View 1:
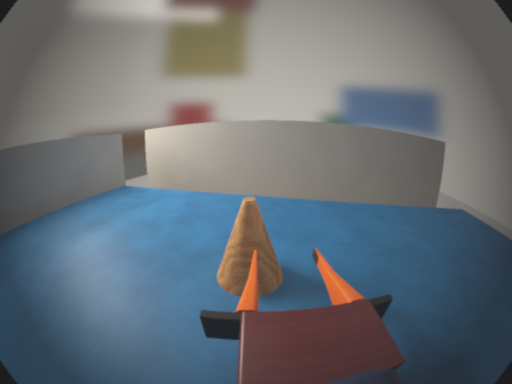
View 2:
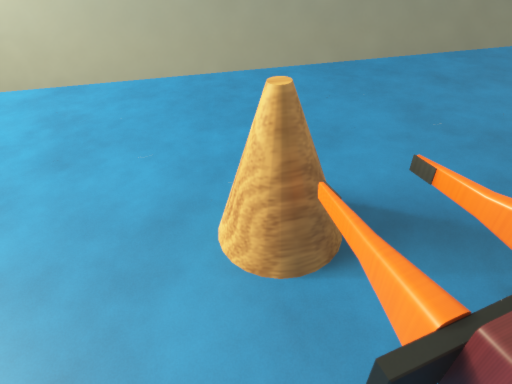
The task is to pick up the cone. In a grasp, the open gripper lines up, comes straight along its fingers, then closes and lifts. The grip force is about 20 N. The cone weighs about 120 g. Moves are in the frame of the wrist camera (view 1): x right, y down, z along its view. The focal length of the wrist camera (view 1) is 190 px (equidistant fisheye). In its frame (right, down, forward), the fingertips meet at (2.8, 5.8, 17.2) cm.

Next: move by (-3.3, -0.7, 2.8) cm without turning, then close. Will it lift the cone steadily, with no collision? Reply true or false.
true

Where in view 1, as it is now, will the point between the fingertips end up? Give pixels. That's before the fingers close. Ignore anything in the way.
(251, 239)
